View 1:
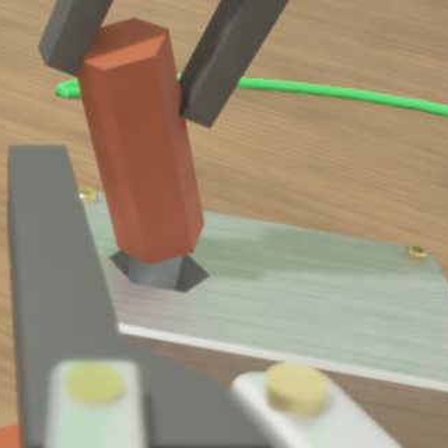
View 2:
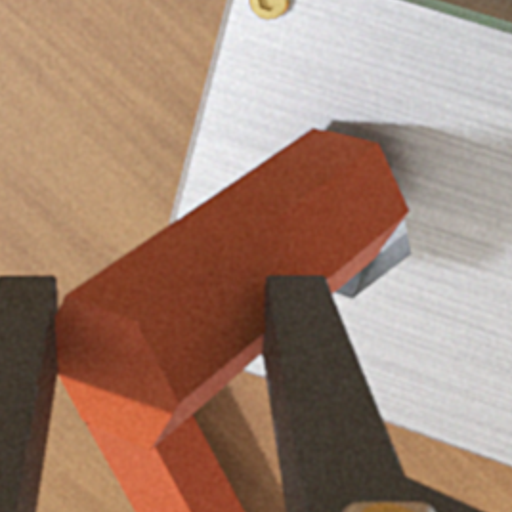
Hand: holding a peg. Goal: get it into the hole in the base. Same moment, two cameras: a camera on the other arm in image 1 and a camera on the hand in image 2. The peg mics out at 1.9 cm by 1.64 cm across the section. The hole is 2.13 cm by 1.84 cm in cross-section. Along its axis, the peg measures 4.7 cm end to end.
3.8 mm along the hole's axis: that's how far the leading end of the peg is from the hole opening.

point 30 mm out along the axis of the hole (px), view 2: x=294, y=326
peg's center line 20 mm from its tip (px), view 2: x=256, y=260
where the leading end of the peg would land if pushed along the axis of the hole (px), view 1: x=157, y=251
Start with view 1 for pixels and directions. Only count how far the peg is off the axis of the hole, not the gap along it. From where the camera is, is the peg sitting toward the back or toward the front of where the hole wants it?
back
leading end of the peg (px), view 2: x=344, y=193
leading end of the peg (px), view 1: x=161, y=235
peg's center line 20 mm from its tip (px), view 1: x=144, y=159
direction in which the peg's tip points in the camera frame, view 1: [0.25, 0.80, 0.54]
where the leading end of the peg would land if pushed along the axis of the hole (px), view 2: x=348, y=183
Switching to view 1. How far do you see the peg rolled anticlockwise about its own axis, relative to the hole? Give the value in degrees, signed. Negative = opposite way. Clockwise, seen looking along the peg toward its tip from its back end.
+14
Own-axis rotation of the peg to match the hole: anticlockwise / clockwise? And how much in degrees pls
14 deg clockwise
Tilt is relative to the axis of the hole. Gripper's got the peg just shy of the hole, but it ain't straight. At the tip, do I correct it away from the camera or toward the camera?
Toward
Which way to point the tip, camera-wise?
Toward the camera.
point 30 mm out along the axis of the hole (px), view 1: x=187, y=133
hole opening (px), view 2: x=335, y=228
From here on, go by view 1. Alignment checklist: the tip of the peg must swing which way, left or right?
left
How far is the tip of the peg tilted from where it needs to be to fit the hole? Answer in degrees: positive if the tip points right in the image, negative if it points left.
+18°
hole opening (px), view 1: x=159, y=266
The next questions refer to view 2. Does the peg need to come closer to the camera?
No.
